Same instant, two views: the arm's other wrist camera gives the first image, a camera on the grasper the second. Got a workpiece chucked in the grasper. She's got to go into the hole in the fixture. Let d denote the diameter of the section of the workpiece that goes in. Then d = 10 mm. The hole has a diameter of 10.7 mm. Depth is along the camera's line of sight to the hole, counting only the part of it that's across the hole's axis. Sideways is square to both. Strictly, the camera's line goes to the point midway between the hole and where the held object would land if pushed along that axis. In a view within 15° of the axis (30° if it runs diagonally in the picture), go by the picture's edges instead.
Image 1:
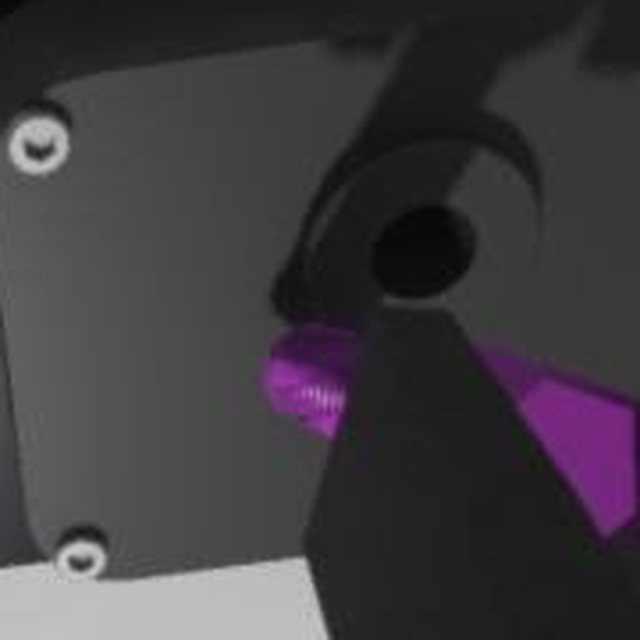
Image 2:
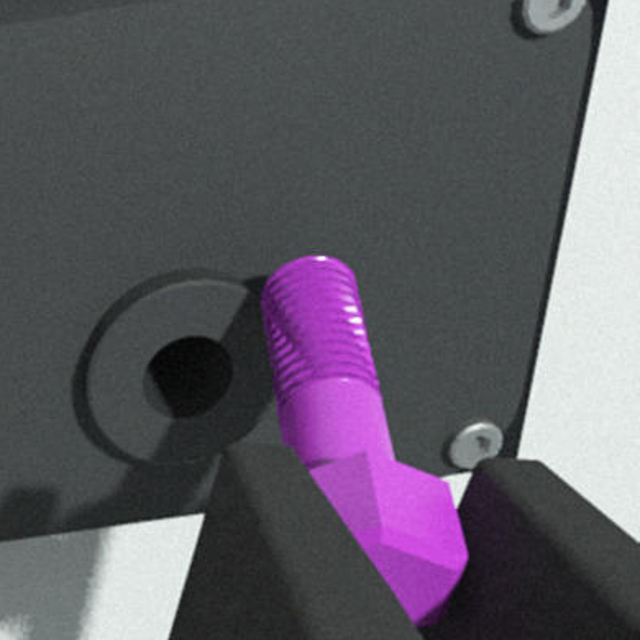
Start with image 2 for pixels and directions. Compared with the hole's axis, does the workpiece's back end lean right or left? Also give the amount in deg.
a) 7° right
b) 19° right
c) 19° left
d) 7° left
c
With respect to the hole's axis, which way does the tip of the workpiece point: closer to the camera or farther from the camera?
Closer
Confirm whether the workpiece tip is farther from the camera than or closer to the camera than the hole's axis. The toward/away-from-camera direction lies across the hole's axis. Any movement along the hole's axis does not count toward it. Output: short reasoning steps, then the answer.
Image 2: tip at (307, 289), hole at (187, 378)
Image 1: tip at (307, 368), hole at (424, 253)
Let g be the gap along the axis, d the offset away from image 2's camera, and s the offset to the right in image 2
s ≈ 15.7 mm
In image 2 it looks -1.2 mm out along the axis: 0.51 g + 0.86 d - 0.09 s = -1.2
In image 1 it looks 2.8 mm out along the axis: 0.55 g - 0.83 d + 0.02 s = 2.8
Solving: g = 2.6 mm, d = -1.3 mm
=> Closer
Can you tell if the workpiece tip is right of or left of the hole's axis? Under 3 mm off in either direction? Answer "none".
Right
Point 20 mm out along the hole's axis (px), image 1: (498, 353)
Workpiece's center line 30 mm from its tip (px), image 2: (345, 495)
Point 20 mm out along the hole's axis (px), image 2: (240, 461)
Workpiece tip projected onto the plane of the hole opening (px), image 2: (299, 281)
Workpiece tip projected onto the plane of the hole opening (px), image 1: (300, 356)
